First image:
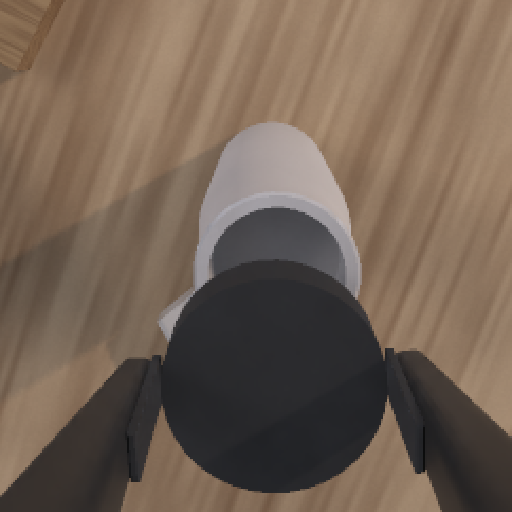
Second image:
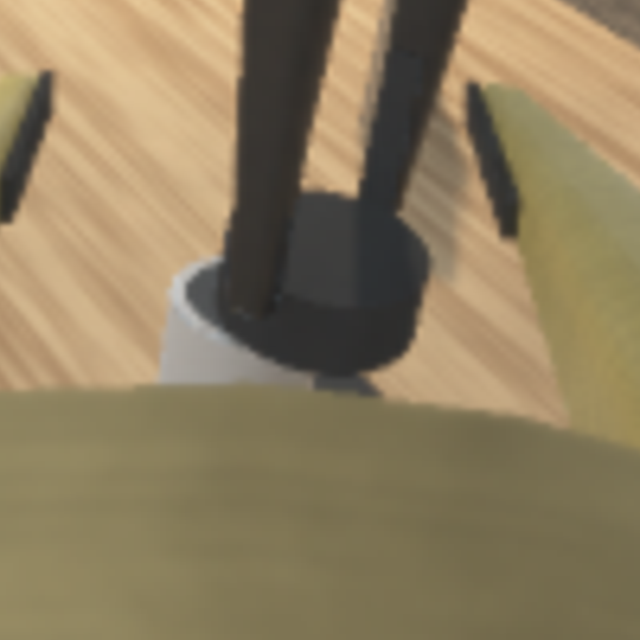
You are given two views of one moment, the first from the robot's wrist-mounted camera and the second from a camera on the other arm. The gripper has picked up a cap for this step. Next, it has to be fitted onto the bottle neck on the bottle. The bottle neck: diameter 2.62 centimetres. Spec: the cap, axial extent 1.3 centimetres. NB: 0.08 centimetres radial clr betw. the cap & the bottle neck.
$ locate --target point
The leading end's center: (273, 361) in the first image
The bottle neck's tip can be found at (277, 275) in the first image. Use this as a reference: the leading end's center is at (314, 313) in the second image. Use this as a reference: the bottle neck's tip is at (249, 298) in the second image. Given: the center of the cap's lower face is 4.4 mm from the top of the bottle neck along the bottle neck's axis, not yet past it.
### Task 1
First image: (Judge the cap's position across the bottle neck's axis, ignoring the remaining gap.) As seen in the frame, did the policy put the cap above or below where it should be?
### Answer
Below
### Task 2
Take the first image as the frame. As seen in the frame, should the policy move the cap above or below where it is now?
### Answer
Above
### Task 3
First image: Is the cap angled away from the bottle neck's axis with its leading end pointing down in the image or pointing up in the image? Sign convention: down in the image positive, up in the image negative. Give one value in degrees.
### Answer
0.0
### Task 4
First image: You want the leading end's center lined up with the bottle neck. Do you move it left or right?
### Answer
Right
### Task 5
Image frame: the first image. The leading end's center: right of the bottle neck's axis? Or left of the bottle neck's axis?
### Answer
Left
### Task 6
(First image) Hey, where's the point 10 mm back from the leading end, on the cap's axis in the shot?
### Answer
(274, 382)
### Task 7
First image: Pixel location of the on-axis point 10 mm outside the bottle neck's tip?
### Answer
(278, 290)
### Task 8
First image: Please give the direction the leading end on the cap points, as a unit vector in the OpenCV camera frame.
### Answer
[-0.09, -0.08, 0.99]
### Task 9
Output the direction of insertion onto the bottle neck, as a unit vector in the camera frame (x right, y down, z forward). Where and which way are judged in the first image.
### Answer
[-0.09, -0.08, 0.99]
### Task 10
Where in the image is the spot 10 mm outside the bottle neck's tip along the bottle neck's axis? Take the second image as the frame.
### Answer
(258, 249)
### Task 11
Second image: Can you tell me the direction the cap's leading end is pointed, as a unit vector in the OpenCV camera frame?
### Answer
[-0.09, 0.88, 0.47]
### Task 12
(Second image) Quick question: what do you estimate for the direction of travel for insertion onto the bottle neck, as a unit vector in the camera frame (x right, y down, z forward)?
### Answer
[-0.09, 0.88, 0.47]
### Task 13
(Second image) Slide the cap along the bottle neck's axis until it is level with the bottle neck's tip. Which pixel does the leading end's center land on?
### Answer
(309, 335)
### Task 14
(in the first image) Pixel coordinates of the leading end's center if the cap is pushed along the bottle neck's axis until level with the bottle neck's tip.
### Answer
(273, 353)
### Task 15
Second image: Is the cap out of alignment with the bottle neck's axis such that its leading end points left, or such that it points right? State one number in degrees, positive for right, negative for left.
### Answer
0.0
